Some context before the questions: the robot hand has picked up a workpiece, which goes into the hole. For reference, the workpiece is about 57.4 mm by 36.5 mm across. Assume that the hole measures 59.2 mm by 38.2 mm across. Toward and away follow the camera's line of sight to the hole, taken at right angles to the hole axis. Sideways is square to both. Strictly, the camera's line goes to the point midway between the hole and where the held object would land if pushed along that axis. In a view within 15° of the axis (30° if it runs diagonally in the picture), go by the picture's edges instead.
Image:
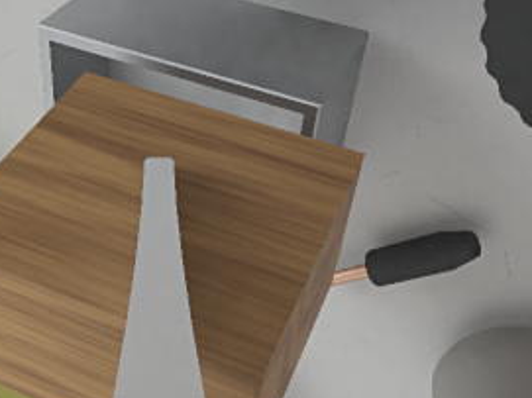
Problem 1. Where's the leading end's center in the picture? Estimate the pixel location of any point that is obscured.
x=213, y=177

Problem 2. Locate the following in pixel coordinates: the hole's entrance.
x=165, y=148

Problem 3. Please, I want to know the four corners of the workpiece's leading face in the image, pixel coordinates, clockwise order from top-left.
x=91, y=73, x=361, y=153, x=330, y=276, x=100, y=196

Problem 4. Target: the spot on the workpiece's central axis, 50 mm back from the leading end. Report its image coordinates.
x=96, y=360

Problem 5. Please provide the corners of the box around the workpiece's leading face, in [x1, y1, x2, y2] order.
[91, 73, 361, 276]

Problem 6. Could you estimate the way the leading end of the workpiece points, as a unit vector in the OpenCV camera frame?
[0.44, -0.65, 0.63]

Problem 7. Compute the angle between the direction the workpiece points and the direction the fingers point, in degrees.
26 degrees

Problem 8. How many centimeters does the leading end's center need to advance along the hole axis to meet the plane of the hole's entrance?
0.84 cm

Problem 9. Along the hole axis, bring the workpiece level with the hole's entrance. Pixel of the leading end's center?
x=229, y=156

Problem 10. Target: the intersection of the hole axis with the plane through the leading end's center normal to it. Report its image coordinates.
x=148, y=169

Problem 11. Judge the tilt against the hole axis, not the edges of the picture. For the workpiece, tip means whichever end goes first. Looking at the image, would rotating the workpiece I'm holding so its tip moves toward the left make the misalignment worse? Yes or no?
Yes

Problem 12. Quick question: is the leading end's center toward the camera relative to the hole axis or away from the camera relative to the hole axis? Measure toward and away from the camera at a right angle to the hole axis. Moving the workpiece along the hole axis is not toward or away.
Toward

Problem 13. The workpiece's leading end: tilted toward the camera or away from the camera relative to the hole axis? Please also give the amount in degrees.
Toward, 3 degrees

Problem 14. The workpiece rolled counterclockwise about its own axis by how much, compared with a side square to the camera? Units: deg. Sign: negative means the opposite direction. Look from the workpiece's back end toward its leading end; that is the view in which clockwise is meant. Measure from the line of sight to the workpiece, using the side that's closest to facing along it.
21

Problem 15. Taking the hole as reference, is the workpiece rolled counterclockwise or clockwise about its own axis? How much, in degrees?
Clockwise, 1 degree

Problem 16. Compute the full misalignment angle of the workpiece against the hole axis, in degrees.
5 degrees
